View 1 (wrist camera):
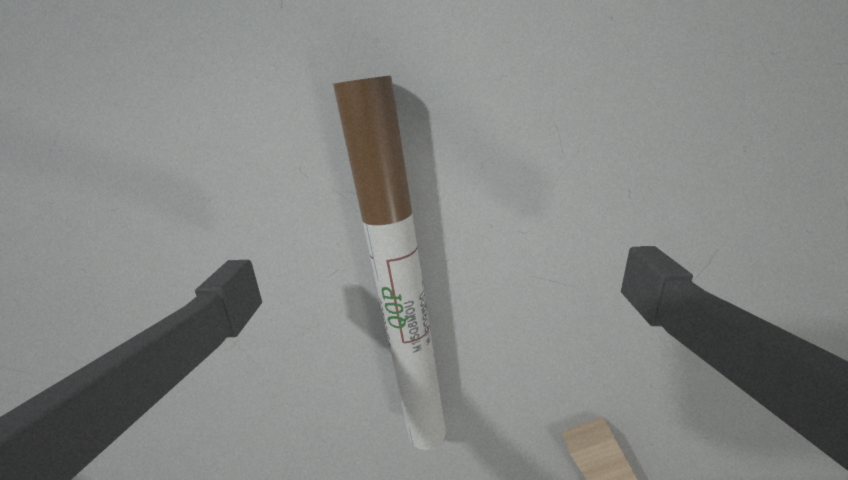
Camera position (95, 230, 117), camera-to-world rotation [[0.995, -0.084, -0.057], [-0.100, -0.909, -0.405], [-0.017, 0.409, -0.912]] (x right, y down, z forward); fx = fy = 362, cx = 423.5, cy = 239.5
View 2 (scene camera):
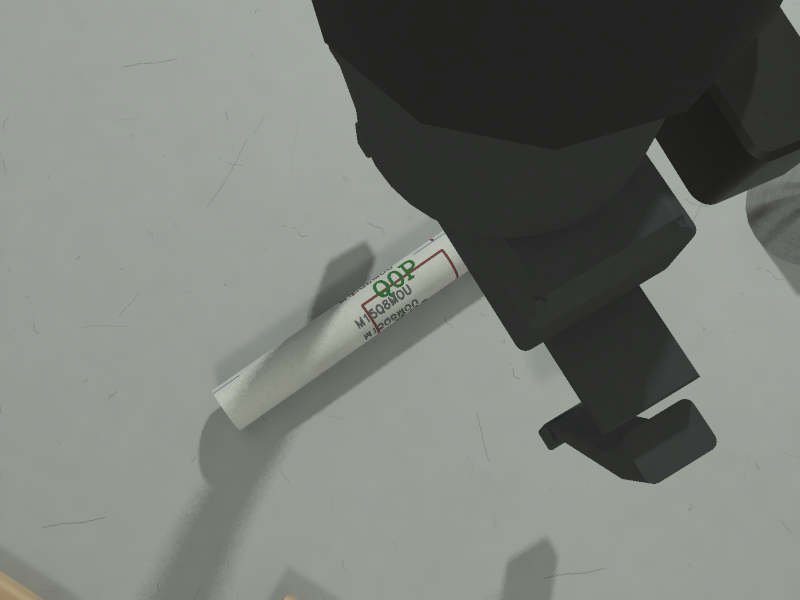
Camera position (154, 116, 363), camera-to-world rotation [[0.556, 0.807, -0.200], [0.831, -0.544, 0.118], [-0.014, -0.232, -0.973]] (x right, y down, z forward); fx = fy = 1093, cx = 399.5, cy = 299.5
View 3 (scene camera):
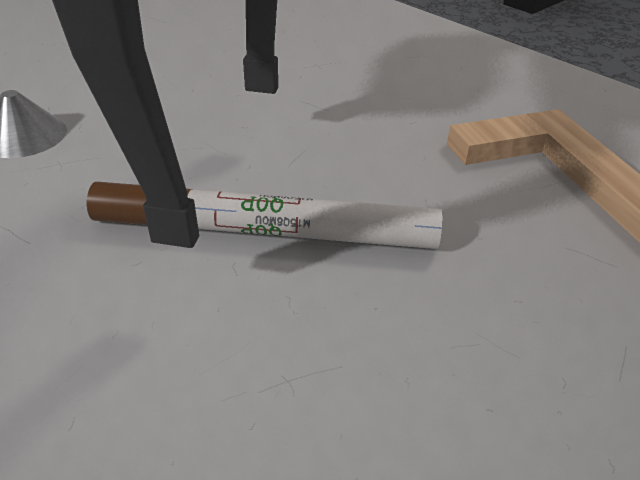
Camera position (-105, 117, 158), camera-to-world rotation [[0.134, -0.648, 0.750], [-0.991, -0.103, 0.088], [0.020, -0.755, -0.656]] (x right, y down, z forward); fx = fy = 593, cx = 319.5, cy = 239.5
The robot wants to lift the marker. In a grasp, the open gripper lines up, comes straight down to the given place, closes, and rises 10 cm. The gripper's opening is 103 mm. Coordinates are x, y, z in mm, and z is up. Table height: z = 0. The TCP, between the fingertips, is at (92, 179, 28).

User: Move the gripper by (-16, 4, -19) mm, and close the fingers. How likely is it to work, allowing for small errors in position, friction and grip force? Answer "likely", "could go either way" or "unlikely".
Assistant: could go either way
